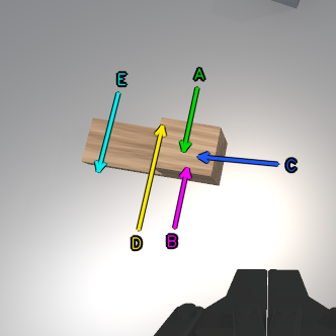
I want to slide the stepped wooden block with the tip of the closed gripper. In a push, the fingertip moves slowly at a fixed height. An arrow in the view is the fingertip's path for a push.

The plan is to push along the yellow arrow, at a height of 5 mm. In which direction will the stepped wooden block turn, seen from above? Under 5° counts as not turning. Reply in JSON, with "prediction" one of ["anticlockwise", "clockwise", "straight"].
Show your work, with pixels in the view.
The push goes from (138, 229) to (162, 126).
In the view, it goes mostly up.
The center of mass is at (174, 152). Projected to the push's height, it's at (178, 155).
The push's line passes left of the center of mass.
Pushing up, left of the center of mass, turns it clockwise.
Answer: {"prediction": "clockwise"}
